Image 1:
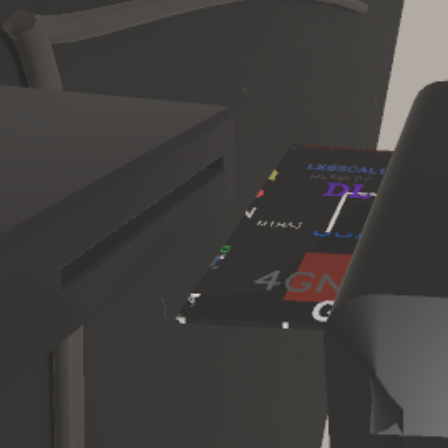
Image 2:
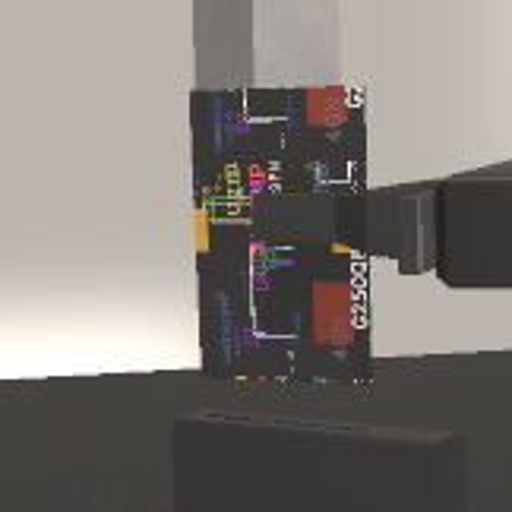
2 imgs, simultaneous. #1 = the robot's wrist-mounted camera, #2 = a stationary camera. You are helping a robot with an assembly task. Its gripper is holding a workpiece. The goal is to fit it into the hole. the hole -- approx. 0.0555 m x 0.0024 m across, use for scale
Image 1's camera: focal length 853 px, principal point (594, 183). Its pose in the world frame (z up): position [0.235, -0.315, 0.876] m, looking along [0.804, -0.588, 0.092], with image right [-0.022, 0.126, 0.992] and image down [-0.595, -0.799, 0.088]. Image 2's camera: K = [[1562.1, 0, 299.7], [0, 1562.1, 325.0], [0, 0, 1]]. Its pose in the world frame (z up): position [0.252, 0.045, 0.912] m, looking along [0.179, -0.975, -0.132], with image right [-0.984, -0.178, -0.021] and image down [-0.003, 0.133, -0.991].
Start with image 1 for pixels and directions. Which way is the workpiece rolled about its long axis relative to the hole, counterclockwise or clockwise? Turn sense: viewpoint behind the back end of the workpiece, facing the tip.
counterclockwise

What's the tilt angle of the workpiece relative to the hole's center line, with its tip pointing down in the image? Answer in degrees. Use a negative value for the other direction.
1

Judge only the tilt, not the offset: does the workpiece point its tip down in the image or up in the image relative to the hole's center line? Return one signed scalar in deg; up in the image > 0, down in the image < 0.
-1

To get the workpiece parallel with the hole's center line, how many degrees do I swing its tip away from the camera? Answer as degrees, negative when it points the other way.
-1

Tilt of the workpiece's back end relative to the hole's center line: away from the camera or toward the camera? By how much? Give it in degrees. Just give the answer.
toward, 1°
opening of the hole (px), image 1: (159, 209)
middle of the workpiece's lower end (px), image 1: (243, 217)
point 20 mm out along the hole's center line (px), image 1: (293, 220)
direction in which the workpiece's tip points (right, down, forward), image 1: [-0.99, -0.06, -0.08]
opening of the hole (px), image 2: (285, 422)
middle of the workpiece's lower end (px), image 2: (285, 380)
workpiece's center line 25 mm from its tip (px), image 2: (282, 297)
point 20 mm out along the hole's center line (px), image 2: (284, 356)
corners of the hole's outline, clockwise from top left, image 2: (205, 415), (210, 414), (369, 429), (365, 430)
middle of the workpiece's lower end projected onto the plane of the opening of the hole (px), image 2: (286, 422)
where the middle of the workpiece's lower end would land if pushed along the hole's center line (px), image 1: (159, 210)

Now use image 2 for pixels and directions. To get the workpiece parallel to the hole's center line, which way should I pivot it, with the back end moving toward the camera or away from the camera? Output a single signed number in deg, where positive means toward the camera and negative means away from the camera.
-1
